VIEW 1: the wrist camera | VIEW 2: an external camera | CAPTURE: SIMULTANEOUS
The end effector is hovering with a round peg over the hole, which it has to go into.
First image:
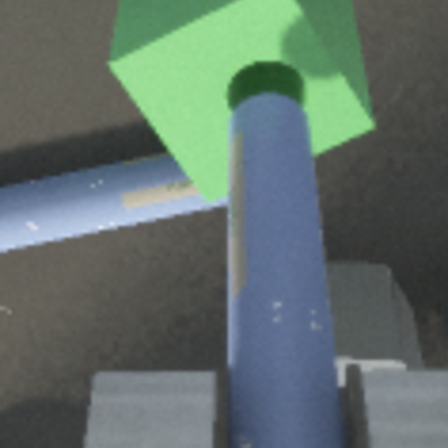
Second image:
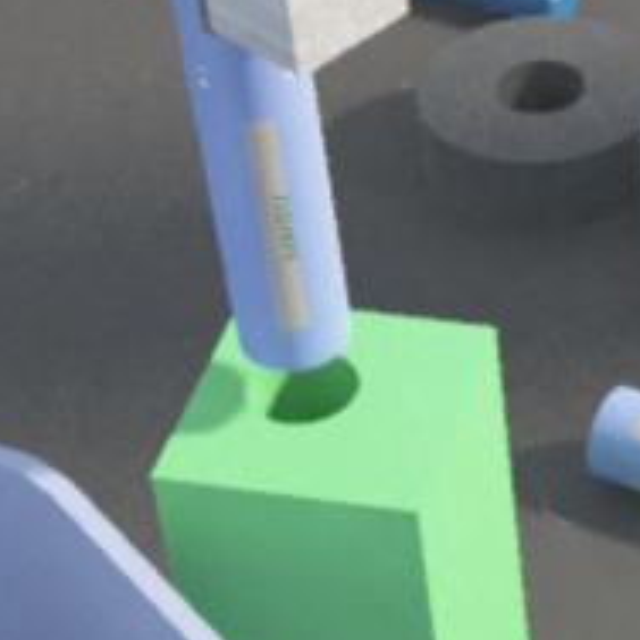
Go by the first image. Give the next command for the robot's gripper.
It's lined up and straight, so slide it straight in.
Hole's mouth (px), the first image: (267, 95)
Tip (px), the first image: (268, 129)
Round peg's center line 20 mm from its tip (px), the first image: (274, 233)
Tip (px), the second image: (294, 334)
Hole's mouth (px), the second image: (303, 386)
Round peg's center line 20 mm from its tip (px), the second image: (269, 187)
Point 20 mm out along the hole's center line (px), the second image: (280, 245)
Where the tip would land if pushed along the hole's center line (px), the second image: (303, 386)
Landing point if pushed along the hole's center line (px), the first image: (267, 95)
